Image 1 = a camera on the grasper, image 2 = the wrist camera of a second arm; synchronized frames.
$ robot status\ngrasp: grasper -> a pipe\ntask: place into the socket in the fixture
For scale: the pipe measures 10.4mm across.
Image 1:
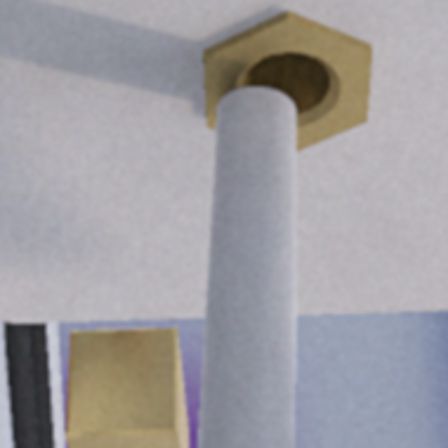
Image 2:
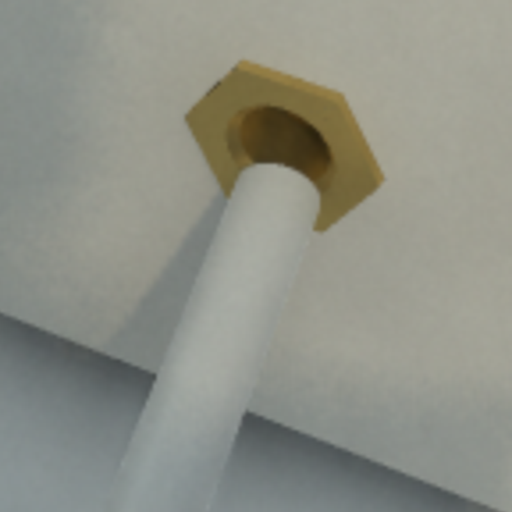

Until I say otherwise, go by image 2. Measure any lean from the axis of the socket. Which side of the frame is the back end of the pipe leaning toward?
Right

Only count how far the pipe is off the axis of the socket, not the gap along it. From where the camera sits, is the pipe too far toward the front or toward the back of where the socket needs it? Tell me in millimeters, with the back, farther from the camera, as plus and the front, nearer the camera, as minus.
+3.6 mm

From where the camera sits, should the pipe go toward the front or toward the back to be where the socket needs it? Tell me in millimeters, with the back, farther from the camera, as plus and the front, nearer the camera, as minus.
-3.6 mm

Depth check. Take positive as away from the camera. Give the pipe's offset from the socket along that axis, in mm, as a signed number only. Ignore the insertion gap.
+3.6

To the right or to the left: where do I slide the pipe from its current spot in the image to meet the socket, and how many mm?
To the left, 2.5 mm

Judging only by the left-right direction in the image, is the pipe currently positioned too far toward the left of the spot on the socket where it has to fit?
No

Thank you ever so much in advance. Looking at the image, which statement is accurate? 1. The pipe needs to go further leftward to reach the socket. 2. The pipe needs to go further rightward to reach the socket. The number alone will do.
1

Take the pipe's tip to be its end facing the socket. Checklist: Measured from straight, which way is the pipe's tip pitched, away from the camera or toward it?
The tip is pitched 2° toward the camera.

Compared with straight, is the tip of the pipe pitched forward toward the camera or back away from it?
The tip is pitched forward toward the camera.

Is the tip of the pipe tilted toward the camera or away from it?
toward
